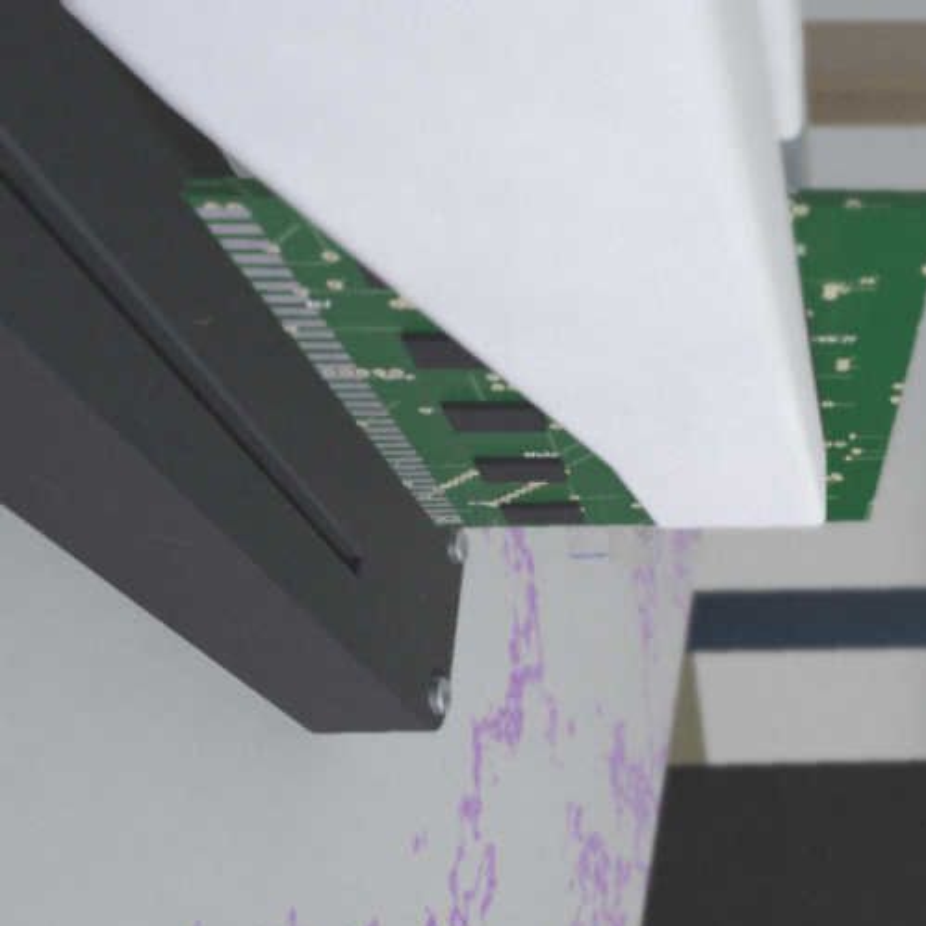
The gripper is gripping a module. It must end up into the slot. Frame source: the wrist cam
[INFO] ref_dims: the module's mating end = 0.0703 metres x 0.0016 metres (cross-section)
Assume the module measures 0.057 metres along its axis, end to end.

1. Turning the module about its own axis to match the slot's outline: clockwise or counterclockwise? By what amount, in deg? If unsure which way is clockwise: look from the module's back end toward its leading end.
9 degrees clockwise

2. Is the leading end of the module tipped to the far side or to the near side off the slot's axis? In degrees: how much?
5 degrees to the near side

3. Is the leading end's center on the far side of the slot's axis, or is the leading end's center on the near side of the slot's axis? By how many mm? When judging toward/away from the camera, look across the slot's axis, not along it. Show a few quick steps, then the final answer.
Leading end at (344, 402), slot at (222, 406)
Gap along the axis ≈ 11.5 mm
Pushed straight in, it lands at (229, 403)
Its miss has a component of 7.3 px to the far side
Scale that way ≈ 5.1 px/mm
Offset = 7.3 / 5.1 = 1.4 mm
So: 1.4 mm to the far side
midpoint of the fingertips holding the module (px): (742, 418)
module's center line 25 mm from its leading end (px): (596, 401)
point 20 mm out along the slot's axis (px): (424, 404)
